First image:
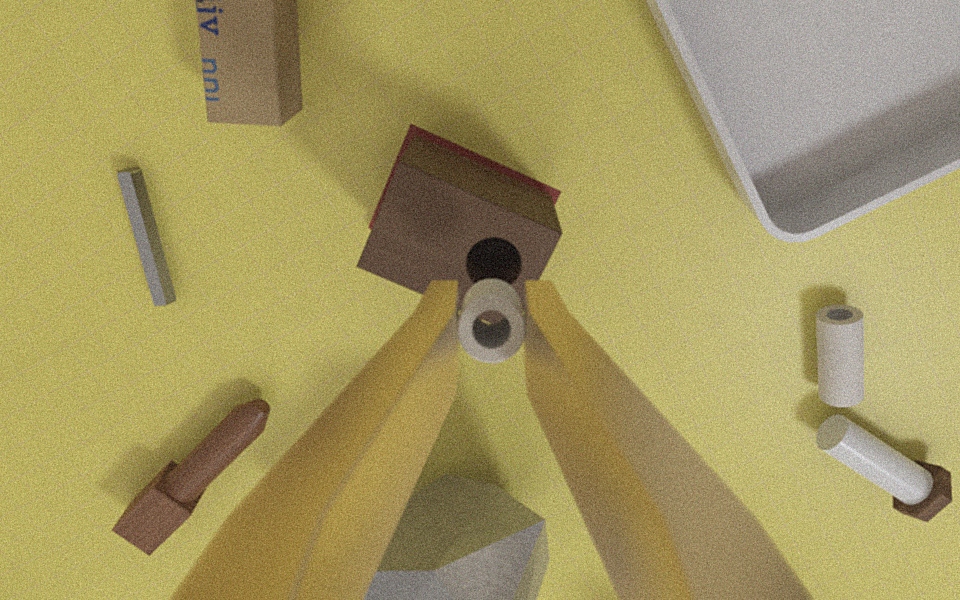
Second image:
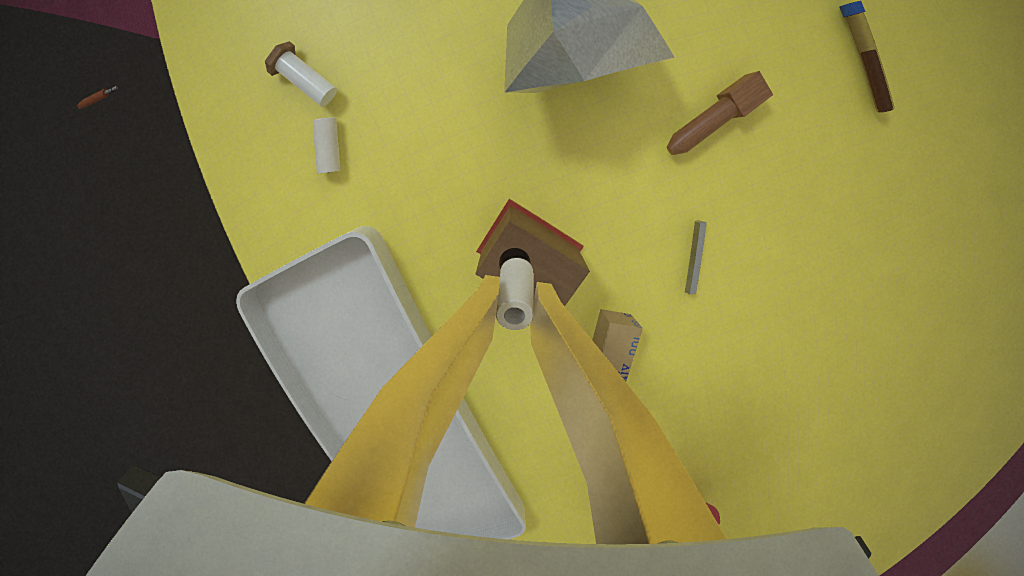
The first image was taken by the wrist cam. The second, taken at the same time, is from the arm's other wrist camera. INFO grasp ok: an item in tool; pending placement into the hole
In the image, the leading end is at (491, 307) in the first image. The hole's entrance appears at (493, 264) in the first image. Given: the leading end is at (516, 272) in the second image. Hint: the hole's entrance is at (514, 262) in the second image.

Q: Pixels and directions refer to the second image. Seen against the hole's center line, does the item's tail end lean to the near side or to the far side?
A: far side
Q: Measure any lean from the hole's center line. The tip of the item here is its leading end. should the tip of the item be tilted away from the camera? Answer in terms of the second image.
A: yes
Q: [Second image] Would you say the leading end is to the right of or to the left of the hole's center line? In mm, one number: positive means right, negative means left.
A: 0.9
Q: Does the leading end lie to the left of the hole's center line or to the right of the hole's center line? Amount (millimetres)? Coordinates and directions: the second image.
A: 0.9 mm right
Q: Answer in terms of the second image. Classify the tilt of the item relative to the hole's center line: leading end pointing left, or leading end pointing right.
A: right
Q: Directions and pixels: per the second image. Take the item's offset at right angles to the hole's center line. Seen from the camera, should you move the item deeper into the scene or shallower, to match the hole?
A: Deeper
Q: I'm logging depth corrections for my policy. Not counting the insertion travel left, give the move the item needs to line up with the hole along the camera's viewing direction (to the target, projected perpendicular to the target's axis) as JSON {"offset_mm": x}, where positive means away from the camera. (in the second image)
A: {"offset_mm": 3.1}
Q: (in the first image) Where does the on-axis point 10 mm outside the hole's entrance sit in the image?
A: (493, 276)
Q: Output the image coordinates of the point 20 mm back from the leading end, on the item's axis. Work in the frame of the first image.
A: (491, 321)
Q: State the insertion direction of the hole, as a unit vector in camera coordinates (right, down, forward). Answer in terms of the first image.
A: [0.01, -0.35, 0.94]
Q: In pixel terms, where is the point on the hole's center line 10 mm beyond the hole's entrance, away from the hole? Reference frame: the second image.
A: (514, 269)
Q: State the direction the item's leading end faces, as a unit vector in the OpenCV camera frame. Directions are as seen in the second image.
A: [0.04, -0.55, 0.83]
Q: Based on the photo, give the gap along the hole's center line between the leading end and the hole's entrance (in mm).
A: 23.6
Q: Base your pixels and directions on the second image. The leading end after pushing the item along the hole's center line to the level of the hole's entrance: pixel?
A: (516, 256)
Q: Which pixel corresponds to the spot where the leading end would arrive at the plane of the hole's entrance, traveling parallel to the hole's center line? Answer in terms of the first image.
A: (491, 275)
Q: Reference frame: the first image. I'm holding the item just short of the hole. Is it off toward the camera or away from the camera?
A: It's off away from the camera.
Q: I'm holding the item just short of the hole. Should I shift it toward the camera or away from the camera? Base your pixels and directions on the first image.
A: I should shift it toward the camera.
